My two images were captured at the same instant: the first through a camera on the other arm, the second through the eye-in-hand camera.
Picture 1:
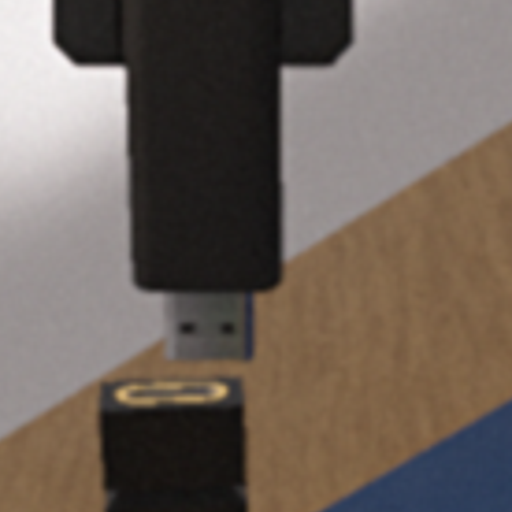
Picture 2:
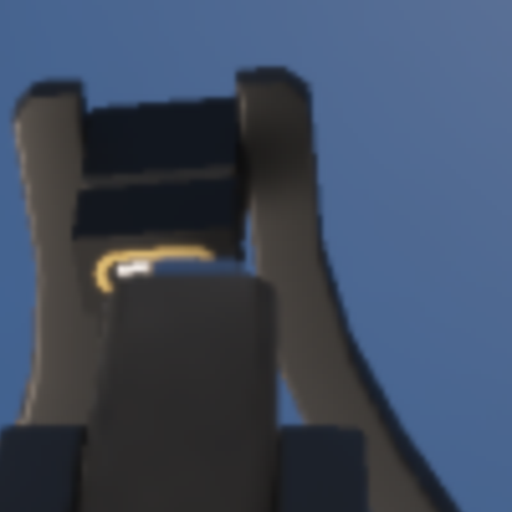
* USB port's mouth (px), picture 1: (171, 393)
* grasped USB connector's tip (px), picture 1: (209, 359)
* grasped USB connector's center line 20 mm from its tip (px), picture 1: (204, 142)
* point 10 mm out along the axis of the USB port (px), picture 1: (166, 289)
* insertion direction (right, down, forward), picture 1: [0.02, 0.91, 0.41]
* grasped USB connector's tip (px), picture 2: (196, 271)
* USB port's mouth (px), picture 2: (157, 271)
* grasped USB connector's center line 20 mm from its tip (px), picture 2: (187, 395)
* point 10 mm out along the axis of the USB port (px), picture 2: (150, 340)
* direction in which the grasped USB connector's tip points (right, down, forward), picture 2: [-0.02, -0.51, 0.86]
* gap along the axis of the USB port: 3 mm
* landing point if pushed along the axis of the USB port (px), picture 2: (198, 254)
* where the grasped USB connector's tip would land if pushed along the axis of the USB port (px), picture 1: (210, 386)

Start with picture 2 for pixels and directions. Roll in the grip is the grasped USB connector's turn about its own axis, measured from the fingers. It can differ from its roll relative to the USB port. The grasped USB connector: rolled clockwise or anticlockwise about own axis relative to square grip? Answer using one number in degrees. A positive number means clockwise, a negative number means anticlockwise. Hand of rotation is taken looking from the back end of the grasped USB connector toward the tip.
0

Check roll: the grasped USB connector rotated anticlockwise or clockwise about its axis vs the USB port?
clockwise

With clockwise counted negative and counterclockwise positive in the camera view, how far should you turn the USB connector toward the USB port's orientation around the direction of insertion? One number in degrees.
+6°

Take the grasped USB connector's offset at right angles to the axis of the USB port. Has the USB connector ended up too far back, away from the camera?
No

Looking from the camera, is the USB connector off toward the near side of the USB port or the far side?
Near side

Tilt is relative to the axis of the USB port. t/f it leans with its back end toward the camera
true

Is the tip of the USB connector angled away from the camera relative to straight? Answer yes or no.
yes

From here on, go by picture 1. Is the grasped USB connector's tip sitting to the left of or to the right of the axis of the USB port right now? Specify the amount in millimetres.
4 mm right

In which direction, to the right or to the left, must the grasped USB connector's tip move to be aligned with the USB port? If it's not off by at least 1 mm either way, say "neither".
left

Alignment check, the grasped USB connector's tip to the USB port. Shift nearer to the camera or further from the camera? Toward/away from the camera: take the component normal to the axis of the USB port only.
nearer

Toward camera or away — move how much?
1 mm toward the camera.
